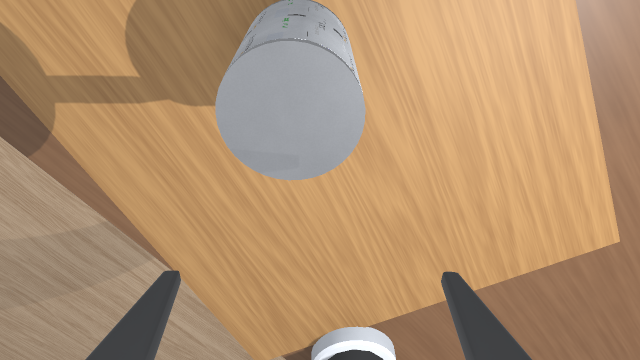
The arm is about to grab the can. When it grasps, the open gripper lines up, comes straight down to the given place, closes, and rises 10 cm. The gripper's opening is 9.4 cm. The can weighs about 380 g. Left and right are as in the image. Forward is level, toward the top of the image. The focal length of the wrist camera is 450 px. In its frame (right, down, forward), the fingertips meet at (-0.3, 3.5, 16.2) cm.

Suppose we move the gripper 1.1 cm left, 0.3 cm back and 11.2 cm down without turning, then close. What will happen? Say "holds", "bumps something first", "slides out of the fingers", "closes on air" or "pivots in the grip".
slides out of the fingers
